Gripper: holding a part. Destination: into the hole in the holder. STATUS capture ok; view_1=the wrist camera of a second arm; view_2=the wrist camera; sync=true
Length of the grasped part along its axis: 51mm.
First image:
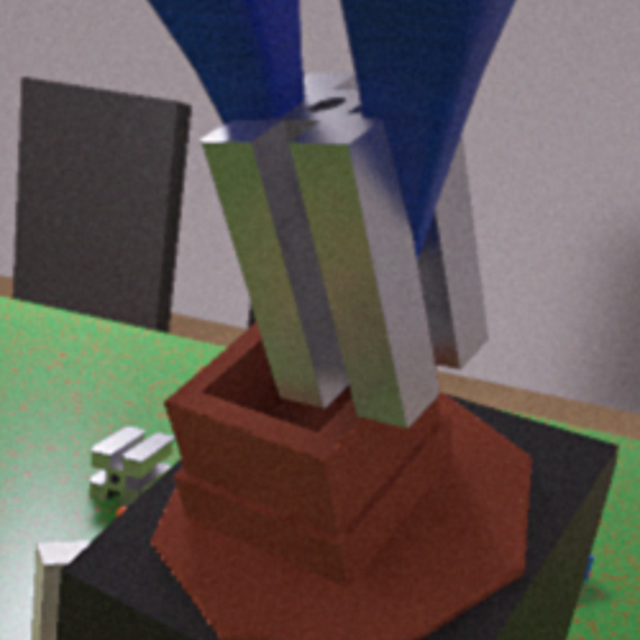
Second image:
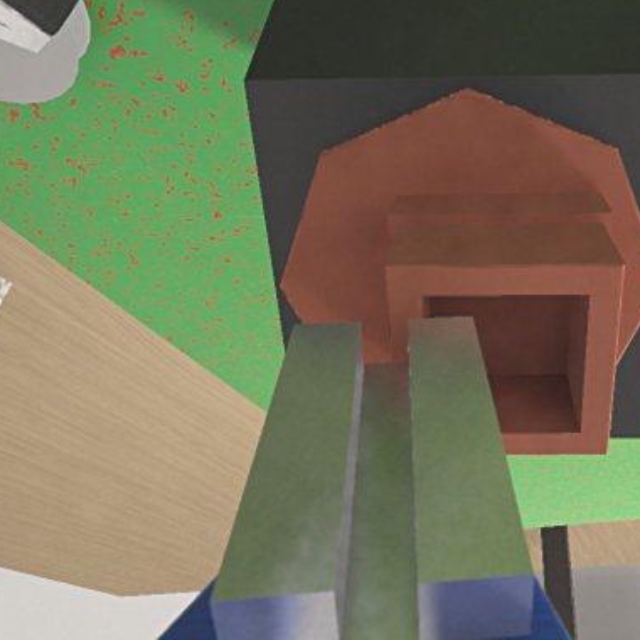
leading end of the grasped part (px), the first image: (384, 368)
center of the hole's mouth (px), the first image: (299, 370)
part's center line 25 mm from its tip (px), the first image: (358, 252)
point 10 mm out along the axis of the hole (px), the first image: (292, 331)
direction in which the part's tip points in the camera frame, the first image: [0.22, 0.76, 0.62]
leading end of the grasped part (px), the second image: (388, 393)
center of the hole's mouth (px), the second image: (503, 367)
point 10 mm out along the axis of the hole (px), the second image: (505, 400)
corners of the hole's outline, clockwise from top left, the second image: (418, 295), (590, 294), (580, 433), (425, 433)
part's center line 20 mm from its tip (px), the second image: (386, 474)
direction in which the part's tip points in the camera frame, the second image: [-0.11, -0.38, 0.92]
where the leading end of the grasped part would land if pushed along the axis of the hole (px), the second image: (392, 374)
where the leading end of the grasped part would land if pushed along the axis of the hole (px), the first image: (386, 393)
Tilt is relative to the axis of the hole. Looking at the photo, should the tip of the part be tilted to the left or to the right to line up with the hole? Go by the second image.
To the right.
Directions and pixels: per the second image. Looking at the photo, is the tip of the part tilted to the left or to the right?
To the left.
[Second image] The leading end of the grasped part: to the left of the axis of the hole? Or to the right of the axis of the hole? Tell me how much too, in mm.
left, 20.6 mm
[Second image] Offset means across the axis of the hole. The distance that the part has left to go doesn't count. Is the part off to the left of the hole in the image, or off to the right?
It's off to the left.
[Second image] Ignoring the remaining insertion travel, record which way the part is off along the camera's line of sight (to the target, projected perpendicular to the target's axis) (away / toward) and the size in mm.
Away, 3.2 mm
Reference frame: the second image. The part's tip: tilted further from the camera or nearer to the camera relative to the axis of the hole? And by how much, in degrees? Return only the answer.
further, 1 degree
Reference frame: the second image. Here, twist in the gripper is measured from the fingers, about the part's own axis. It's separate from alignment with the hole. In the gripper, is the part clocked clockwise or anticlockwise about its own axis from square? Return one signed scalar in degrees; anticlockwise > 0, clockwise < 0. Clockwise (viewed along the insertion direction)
-1
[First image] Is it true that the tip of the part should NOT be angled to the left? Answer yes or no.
no
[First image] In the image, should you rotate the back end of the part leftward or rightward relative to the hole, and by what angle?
Rightward, 6°
